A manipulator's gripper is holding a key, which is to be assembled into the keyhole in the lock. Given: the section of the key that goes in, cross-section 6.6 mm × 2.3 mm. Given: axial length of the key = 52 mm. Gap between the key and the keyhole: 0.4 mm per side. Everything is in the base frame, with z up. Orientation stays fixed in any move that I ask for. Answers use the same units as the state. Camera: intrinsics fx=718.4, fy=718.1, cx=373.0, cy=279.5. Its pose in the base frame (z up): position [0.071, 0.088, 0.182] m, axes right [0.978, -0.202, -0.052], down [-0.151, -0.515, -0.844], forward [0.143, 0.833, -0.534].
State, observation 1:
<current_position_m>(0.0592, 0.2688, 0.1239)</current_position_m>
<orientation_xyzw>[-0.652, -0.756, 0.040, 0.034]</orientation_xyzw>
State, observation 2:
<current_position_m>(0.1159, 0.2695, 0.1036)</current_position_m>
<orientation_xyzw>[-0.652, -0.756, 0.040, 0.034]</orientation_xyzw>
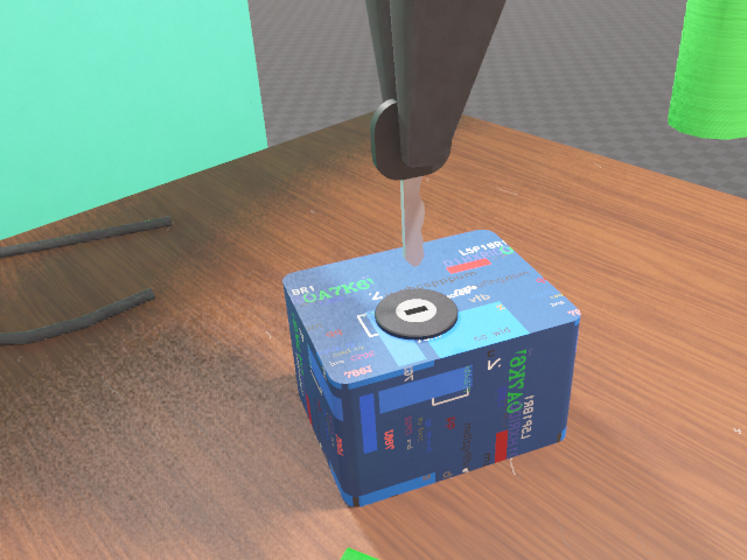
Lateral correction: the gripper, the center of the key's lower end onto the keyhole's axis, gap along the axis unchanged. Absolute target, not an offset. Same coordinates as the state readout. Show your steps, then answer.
Now at (0.1159, 0.2695, 0.1036)
Move by (0.0000, -0.0002, 0.0000)
x: 0.1159 + 0.0000 = 0.1159
y: 0.2695 - 0.0002 = 0.2693
z: 0.1036 + 0.0000 = 0.1036
So: (0.1159, 0.2693, 0.1036)
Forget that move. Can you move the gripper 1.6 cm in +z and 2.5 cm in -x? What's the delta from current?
(-0.0250, 0.0000, 0.0160)
